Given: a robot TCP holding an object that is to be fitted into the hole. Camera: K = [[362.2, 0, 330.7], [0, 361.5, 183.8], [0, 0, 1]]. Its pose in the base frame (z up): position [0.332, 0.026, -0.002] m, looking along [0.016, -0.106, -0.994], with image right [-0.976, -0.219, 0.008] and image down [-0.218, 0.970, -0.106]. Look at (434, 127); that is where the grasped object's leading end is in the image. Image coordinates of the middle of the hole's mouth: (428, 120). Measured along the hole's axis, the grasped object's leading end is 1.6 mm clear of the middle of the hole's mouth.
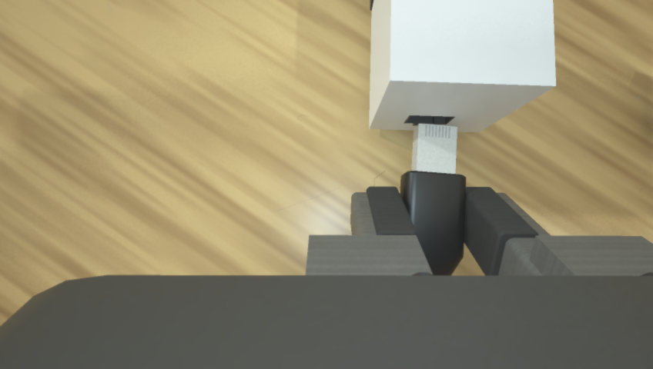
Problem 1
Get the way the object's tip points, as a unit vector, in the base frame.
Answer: [0.14, -0.99, -0.02]
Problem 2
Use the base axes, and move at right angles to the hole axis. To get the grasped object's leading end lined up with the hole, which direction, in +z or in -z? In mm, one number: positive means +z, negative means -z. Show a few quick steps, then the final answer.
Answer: Move right ≈ -1.9 mm, along [-0.94, -0.18, 0.27]
Move away from the camera ≈ -2.8 mm, along [-0.27, -0.05, -0.96]
z: -1.9 × 0.27 + -2.8 × -0.96 = 2.2 mm
So: +2.2
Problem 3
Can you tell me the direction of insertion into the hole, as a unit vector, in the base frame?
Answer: [0.19, -0.98, 0.00]
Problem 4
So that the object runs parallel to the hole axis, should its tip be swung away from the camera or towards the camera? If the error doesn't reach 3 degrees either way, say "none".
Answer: none
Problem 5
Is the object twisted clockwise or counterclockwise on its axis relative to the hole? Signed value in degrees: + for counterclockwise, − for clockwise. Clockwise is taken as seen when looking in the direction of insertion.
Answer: 0
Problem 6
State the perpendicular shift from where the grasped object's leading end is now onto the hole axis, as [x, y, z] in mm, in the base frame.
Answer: [2.5, 0.5, 2.2]
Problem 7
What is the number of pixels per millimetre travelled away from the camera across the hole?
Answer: 0.9
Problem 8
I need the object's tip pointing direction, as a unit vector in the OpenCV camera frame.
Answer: [0.08, -0.99, 0.12]
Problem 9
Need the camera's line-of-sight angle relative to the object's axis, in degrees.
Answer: 73 degrees
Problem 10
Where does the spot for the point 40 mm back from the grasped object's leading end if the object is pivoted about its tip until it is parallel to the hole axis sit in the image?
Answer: (434, 258)
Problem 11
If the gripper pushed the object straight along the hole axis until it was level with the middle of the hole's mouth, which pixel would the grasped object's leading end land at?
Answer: (434, 122)
